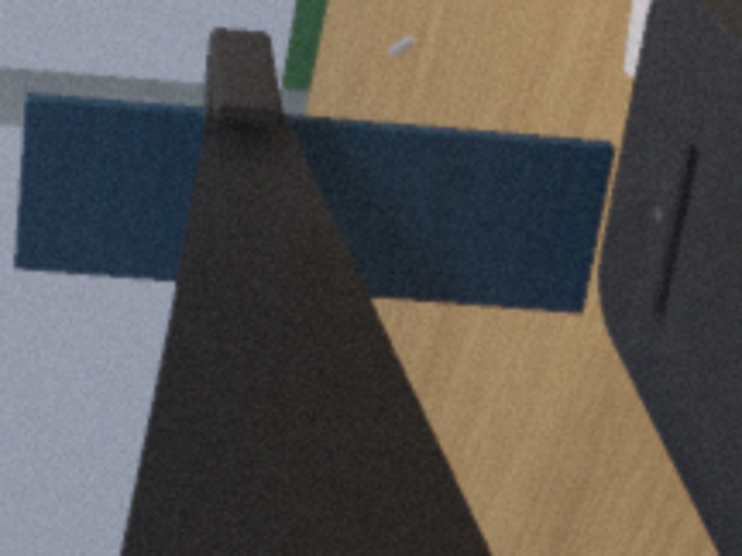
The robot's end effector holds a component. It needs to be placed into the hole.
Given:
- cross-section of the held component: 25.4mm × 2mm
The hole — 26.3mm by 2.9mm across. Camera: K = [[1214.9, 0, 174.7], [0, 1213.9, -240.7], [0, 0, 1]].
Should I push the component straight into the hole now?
Yes. It's lined up and straight, so slide it straight in.
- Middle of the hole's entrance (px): (673, 234)
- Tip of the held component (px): (597, 228)
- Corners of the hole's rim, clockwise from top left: (687, 142), (696, 154), (660, 325), (652, 311)
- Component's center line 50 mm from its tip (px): (229, 198)
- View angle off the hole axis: 66°
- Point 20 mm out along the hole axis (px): (527, 223)
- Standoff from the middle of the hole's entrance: 0.0105 m
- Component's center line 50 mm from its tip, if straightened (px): (229, 199)
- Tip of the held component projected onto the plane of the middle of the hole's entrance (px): (674, 234)
